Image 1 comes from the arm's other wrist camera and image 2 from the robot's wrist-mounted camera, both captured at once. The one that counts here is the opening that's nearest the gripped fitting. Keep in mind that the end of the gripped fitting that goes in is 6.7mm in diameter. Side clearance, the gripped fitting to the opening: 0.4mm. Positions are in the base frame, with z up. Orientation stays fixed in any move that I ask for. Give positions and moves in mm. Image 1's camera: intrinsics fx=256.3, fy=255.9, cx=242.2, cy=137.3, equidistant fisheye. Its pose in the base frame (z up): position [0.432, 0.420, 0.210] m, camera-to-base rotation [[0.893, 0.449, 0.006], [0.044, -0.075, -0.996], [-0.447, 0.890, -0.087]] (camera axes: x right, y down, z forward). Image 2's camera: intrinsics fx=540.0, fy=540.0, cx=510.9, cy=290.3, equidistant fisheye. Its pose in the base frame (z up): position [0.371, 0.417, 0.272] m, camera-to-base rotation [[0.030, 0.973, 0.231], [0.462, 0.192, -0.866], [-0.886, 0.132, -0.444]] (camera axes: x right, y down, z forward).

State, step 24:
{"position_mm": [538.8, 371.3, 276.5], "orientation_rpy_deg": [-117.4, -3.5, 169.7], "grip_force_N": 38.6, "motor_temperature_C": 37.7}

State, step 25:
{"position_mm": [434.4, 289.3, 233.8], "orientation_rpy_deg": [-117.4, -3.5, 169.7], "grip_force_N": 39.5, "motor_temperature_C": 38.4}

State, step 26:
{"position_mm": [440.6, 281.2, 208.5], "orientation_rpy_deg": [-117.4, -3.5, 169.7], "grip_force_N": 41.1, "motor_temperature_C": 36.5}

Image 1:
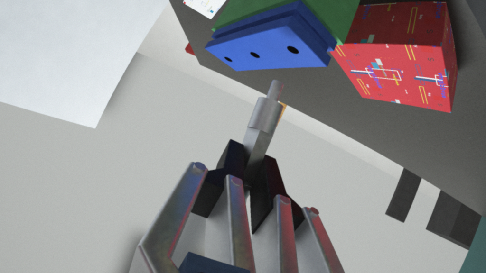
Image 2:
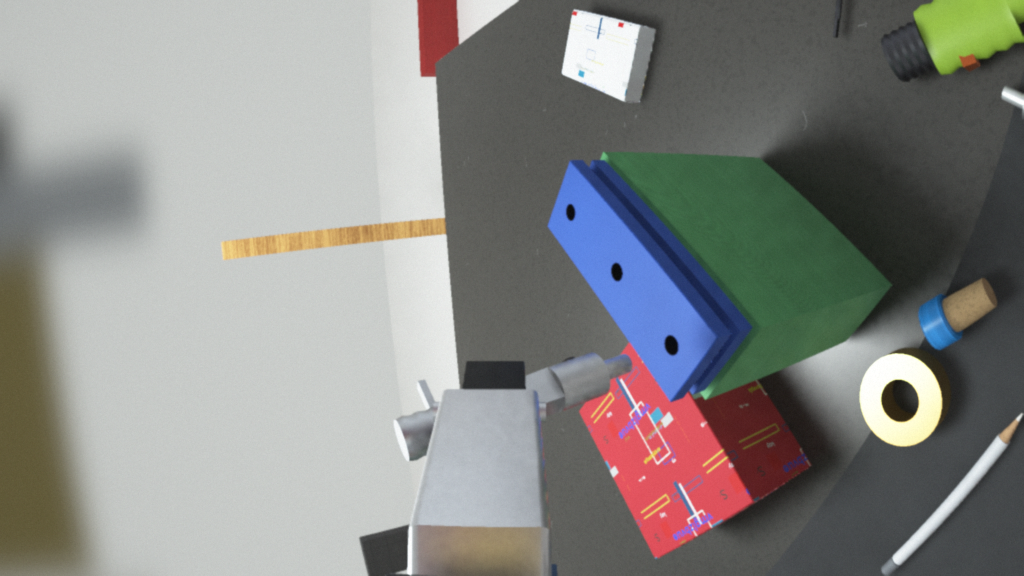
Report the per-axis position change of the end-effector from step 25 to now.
[6.2, -8.1, -25.3]

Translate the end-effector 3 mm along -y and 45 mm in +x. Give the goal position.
[485.6, 278.2, 208.5]

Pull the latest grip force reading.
41.1 N
